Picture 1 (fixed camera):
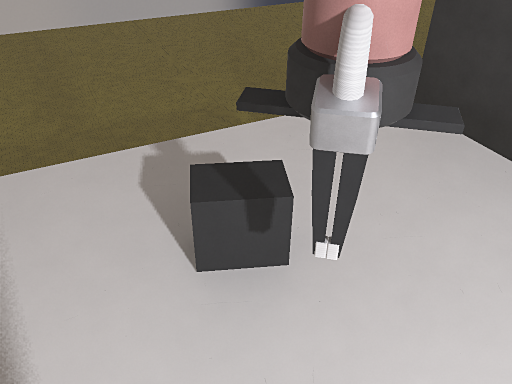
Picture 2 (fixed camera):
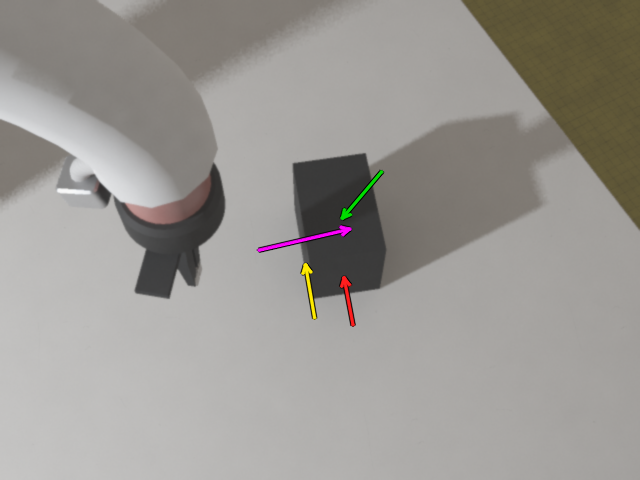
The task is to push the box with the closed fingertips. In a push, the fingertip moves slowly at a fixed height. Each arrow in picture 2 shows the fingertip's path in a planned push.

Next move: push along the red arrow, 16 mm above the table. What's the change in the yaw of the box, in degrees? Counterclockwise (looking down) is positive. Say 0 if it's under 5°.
0

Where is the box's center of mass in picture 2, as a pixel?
[337, 227]
